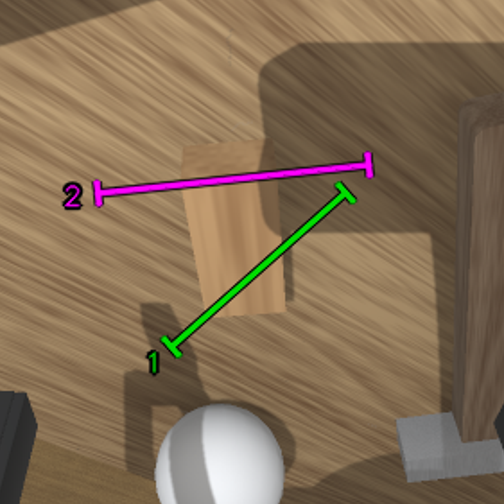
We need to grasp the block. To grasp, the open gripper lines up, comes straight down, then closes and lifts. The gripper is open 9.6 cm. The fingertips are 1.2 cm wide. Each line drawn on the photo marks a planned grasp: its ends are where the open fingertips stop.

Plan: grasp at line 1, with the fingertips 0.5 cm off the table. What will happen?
It slips out as the fingers close.
